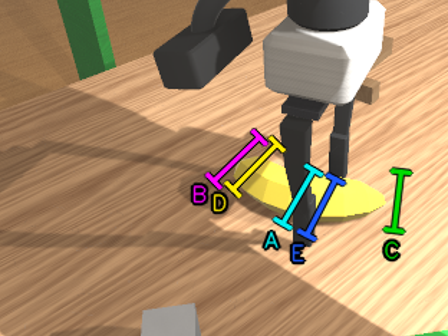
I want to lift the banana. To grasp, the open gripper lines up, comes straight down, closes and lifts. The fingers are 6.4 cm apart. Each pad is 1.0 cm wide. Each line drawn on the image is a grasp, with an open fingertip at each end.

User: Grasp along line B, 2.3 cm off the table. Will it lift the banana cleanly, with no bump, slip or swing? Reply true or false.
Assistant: false
